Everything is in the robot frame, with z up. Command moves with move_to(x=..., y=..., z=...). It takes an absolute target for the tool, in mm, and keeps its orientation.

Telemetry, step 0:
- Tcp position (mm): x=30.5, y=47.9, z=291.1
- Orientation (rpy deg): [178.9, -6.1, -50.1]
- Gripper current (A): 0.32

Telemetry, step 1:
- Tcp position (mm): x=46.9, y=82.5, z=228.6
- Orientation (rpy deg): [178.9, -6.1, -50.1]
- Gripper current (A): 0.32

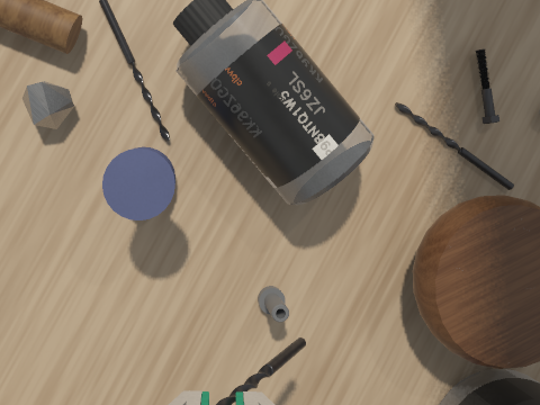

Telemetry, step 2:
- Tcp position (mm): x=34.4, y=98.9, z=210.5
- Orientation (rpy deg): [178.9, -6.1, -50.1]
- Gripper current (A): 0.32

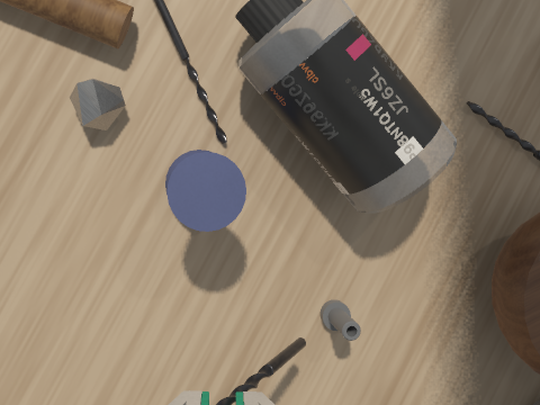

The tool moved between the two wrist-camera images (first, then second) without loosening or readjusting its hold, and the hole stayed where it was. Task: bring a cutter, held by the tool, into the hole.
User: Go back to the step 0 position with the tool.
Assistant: move_to(x=30.5, y=47.9, z=291.1)
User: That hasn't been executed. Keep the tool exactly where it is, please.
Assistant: move_to(x=34.4, y=98.9, z=210.5)
